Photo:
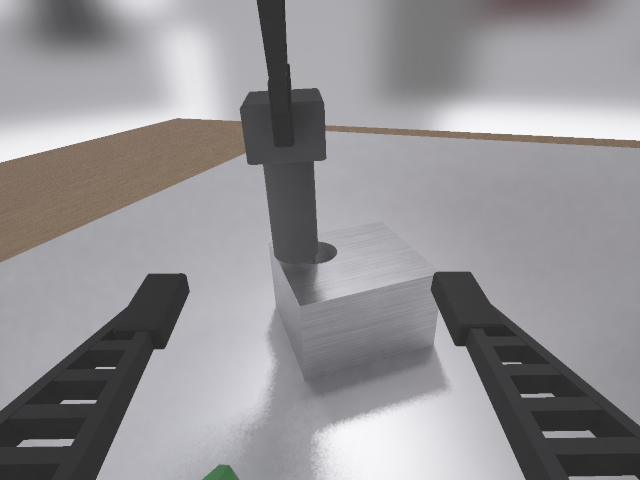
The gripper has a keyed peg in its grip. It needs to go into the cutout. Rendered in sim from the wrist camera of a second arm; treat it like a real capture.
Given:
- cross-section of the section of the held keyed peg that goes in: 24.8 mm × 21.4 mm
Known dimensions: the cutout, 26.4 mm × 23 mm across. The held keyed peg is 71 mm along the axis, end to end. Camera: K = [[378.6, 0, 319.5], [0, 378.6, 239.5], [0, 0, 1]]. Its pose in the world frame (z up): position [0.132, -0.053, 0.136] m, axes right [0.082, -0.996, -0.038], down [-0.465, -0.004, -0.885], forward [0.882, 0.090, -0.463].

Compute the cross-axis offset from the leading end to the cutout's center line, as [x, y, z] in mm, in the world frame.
[8.3, -7.9, 0.0]
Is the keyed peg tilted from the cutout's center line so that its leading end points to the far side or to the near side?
Far side
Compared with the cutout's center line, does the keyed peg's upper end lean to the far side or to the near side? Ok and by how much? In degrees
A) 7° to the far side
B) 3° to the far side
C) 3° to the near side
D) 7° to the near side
C
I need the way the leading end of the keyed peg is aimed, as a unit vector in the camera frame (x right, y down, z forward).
[0.04, 0.86, 0.51]
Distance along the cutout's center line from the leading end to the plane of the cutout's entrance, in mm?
5 mm
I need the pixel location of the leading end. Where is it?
(296, 251)
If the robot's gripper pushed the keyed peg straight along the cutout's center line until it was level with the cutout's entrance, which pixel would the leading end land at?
(296, 260)
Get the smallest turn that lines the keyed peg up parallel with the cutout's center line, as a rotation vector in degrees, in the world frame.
[0, 3, 0]
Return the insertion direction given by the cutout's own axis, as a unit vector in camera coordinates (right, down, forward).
[0.04, 0.89, 0.46]
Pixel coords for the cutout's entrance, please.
(314, 252)
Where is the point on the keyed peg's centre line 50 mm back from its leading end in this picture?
(287, 149)
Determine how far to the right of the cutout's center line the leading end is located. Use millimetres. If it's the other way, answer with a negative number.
-9
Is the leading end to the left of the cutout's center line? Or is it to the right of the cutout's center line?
Left
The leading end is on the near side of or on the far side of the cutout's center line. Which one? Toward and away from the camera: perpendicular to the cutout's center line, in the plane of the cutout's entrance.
Near side
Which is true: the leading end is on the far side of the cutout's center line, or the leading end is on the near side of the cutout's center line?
Near side
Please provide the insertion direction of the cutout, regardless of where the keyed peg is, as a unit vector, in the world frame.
[0.00, 0.00, -1.00]
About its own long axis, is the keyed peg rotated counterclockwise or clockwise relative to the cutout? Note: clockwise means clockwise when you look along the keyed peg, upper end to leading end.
Clockwise
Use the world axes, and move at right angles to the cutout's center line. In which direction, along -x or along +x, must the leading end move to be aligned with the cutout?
+x
